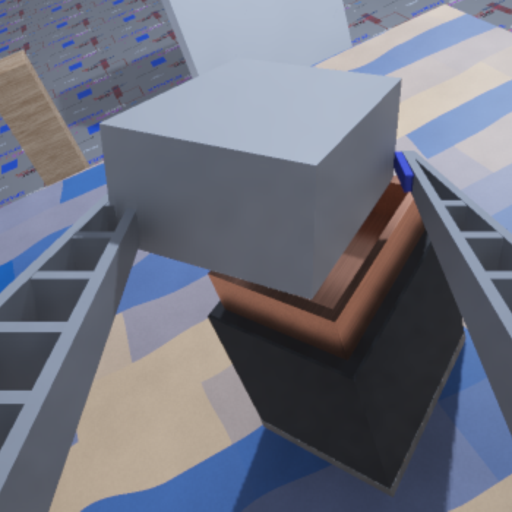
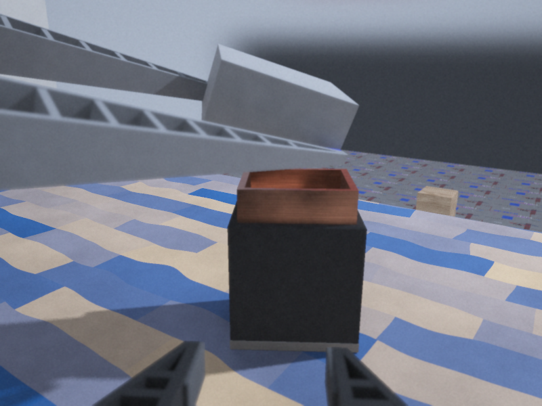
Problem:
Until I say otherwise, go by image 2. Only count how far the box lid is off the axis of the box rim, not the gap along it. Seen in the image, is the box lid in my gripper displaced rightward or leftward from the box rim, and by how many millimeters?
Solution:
Leftward, 14.6 mm

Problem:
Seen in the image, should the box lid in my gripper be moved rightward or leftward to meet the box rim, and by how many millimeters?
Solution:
Rightward, 14.6 mm

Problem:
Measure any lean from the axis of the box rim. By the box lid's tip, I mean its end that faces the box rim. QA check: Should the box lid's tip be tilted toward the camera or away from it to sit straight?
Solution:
The tip should be tilted 6° toward the camera.

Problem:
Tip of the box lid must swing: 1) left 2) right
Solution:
2

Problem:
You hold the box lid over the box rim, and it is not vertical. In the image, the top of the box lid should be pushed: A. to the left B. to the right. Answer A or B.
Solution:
A
